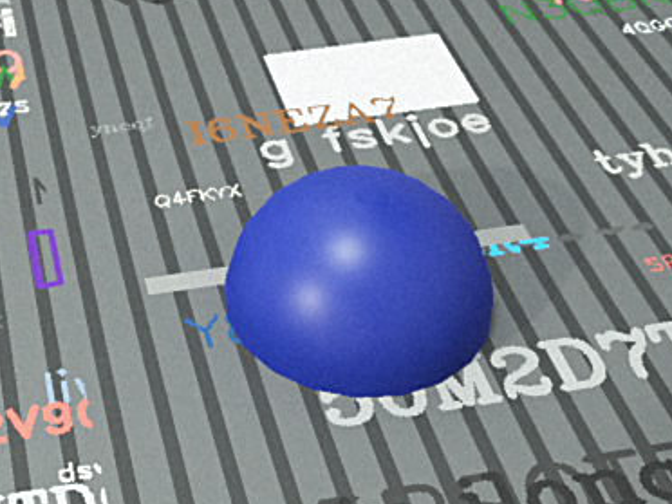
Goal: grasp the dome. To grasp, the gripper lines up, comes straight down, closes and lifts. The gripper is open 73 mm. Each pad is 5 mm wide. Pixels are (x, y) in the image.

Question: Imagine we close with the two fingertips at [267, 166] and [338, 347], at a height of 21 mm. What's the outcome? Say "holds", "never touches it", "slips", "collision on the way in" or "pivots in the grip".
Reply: slips
